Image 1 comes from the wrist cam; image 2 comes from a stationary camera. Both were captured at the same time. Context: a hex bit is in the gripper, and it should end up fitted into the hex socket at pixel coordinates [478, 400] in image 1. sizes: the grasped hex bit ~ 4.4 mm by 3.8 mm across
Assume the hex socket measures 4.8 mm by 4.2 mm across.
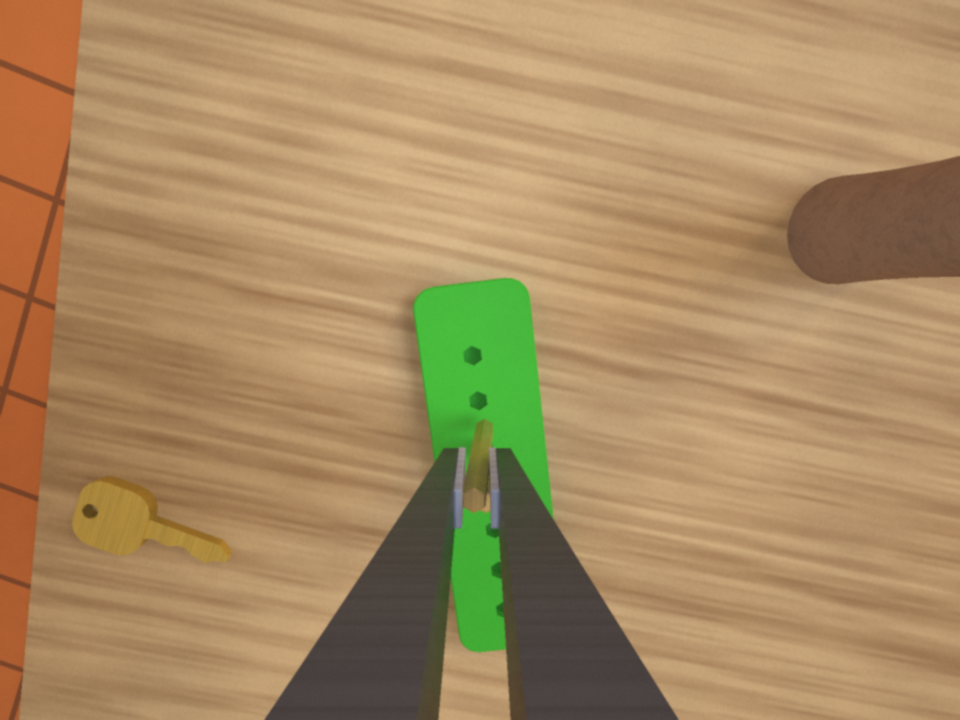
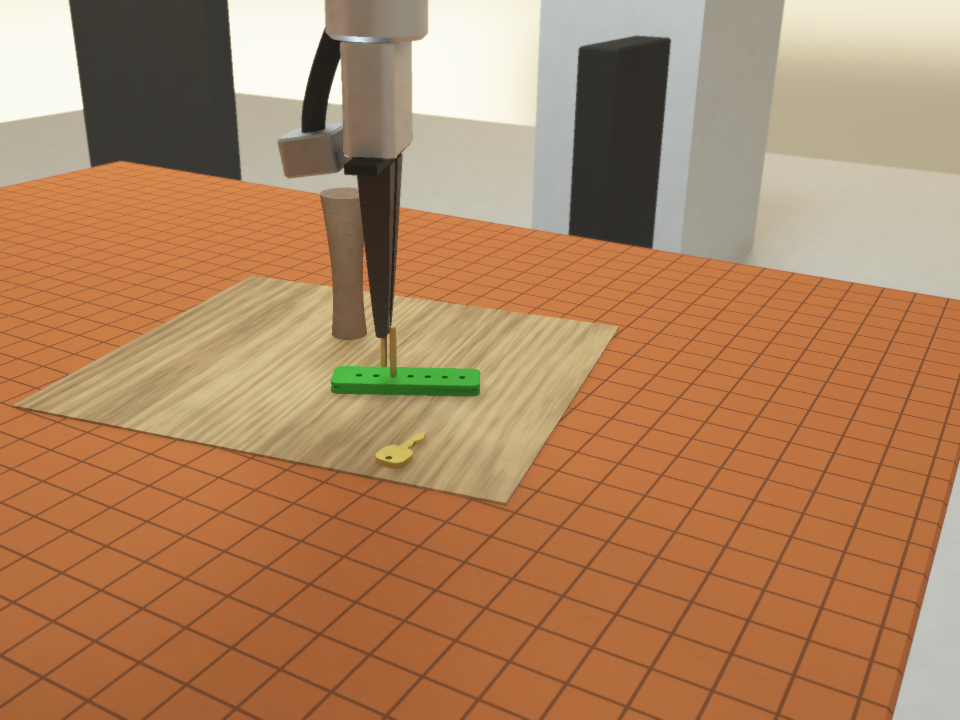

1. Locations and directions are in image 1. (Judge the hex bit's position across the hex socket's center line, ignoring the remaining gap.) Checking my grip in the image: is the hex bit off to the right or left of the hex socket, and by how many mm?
Right, 1.5 mm

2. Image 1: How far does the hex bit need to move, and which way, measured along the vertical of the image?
4.8 mm toward the top

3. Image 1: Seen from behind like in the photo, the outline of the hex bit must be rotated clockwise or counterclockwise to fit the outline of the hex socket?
counterclockwise

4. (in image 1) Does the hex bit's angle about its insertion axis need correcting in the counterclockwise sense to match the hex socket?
Yes.

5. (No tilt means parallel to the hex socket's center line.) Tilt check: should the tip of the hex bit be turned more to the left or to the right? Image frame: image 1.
left
